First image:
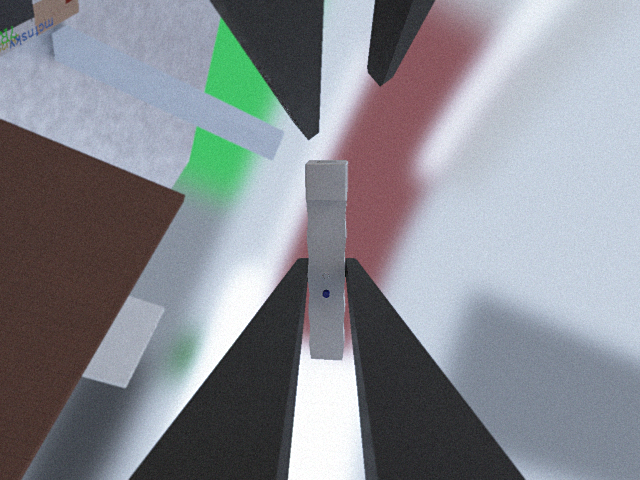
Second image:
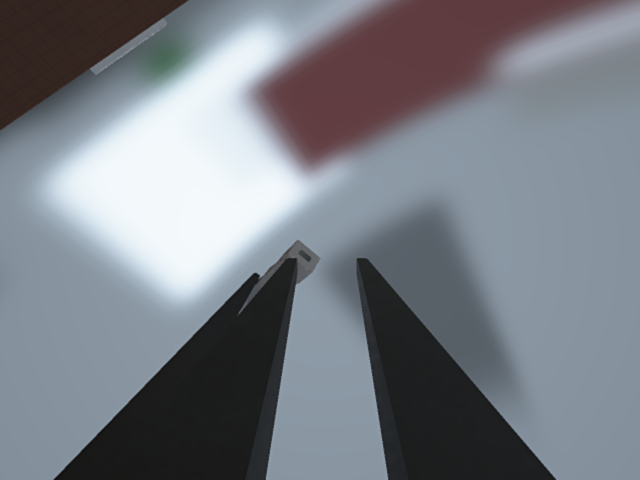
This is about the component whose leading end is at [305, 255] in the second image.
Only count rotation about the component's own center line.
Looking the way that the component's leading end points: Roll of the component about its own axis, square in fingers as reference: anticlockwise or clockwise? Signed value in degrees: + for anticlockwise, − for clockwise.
5

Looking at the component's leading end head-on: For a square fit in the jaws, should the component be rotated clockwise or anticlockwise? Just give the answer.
anticlockwise

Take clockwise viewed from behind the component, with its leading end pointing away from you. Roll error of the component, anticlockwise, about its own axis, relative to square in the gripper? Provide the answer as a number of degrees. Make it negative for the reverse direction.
5

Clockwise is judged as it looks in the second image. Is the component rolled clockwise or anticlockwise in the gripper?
clockwise
